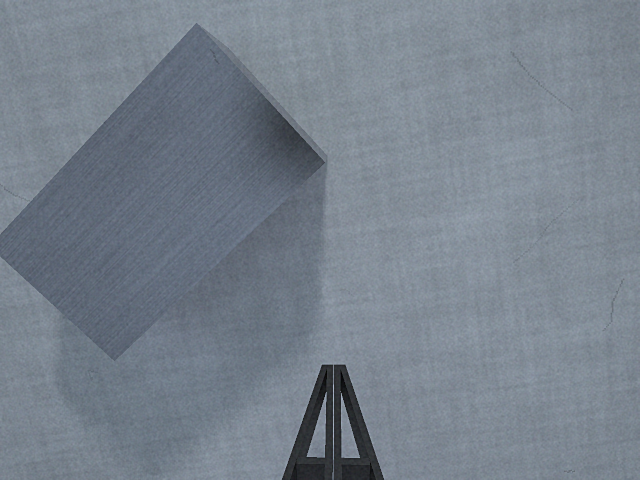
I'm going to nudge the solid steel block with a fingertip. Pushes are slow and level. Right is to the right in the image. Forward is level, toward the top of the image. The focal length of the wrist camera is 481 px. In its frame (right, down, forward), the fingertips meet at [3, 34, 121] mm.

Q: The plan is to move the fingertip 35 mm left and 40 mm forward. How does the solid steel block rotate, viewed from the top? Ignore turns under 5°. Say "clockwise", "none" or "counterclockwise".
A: none

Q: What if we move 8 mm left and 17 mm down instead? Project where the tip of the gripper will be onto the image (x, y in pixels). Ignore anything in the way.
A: [305, 345]
